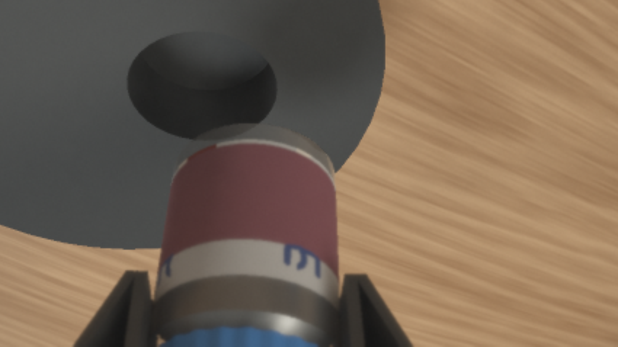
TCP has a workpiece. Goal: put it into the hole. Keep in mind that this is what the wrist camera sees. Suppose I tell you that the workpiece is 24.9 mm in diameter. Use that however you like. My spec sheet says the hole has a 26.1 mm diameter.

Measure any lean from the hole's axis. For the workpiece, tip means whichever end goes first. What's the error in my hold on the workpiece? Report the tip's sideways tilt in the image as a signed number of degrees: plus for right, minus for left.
2°

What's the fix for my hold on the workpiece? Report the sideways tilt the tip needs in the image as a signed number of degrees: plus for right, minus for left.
-2°

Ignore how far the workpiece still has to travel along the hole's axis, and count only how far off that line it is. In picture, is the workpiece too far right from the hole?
Yes
